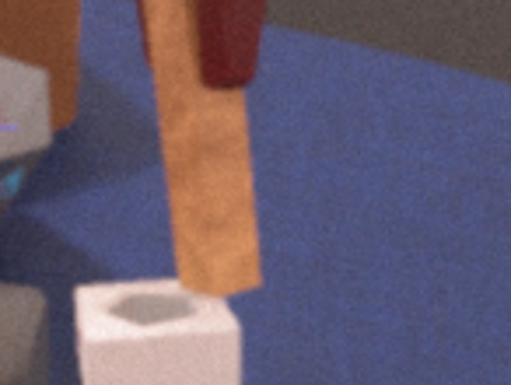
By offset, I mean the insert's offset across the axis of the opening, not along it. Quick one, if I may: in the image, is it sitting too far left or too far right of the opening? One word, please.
right

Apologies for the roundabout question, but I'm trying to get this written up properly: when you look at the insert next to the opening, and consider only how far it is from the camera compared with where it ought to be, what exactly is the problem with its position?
It's too far from the camera

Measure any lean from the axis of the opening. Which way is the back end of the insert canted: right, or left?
It's canted left.

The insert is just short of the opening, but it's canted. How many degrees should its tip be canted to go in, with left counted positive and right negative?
+6°

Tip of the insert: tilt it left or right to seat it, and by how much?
Left by 6°
